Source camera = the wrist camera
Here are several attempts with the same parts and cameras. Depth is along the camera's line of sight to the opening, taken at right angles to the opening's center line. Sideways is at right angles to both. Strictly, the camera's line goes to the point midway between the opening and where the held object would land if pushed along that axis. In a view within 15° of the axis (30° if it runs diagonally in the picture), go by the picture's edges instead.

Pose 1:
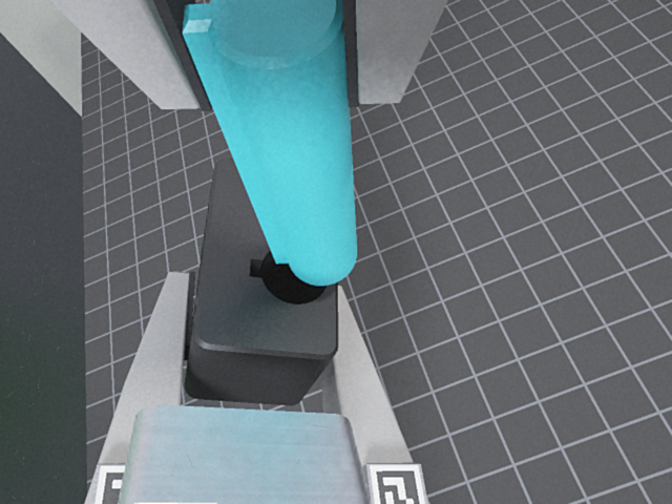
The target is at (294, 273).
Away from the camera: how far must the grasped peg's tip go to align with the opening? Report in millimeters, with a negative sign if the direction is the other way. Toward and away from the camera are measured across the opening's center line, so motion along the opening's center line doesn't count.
-2.1
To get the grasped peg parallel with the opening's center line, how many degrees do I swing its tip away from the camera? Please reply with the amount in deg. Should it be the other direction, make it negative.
-15
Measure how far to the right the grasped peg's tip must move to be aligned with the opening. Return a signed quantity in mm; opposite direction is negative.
-5.3
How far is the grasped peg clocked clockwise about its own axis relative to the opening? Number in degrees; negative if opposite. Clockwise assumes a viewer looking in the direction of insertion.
-2
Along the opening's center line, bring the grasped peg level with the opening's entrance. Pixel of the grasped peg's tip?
(312, 275)

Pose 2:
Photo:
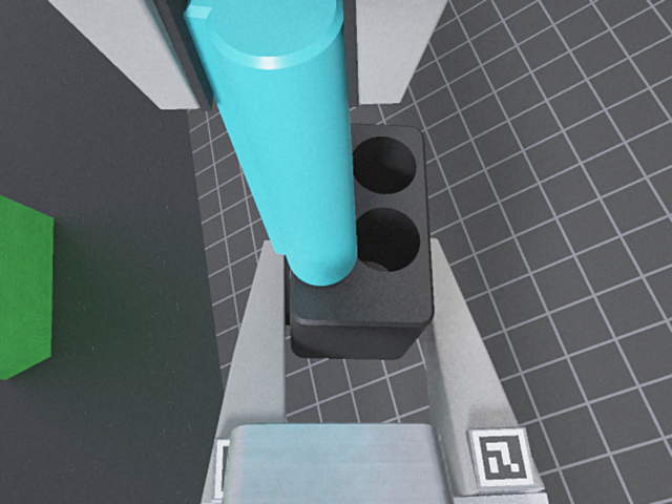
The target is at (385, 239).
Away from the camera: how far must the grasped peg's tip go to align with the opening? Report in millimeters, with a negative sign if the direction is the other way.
11.4
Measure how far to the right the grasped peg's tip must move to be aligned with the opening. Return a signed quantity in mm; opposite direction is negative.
18.1
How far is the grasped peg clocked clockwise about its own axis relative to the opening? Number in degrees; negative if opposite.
11
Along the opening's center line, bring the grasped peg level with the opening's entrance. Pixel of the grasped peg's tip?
(322, 257)

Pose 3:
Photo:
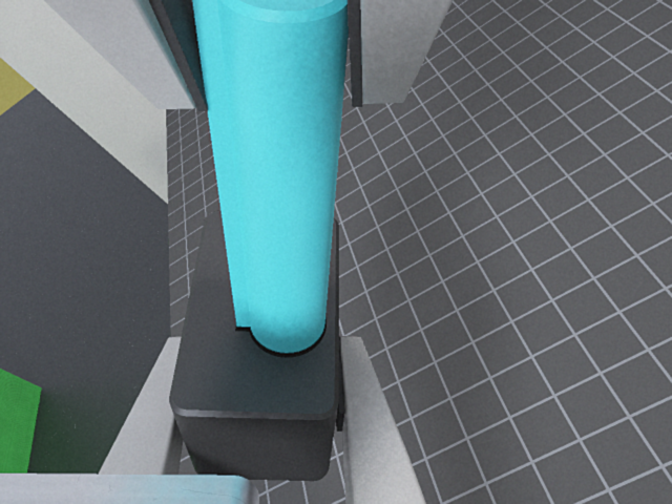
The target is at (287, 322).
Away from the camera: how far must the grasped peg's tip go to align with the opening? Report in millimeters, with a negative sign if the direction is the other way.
-0.3
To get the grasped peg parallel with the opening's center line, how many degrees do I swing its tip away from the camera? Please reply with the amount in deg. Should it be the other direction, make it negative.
0
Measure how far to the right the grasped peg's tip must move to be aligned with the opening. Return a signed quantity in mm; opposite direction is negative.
0.0
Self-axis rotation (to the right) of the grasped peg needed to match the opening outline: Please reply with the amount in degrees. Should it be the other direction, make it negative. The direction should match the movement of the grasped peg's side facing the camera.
0
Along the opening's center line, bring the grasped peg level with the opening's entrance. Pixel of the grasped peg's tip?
(287, 322)

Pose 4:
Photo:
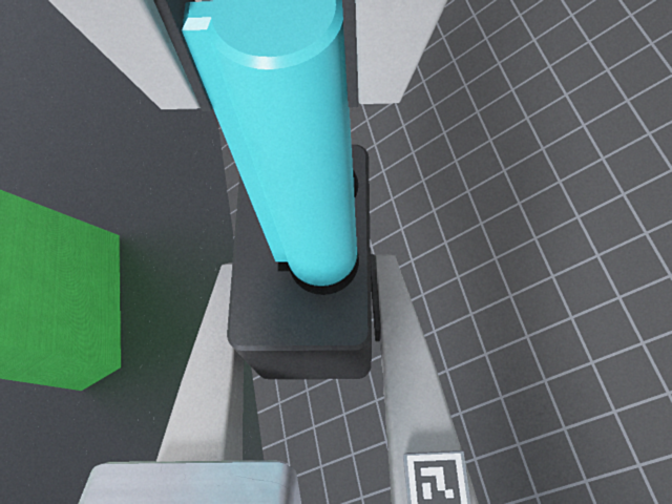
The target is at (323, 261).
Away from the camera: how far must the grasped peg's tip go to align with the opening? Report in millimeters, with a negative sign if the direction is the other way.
0.0
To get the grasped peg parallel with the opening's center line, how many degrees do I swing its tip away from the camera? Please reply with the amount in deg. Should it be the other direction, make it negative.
0
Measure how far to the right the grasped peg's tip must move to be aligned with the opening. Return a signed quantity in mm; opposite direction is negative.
0.0
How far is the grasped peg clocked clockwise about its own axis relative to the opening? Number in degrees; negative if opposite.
0
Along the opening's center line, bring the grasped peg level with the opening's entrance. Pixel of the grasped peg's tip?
(323, 261)
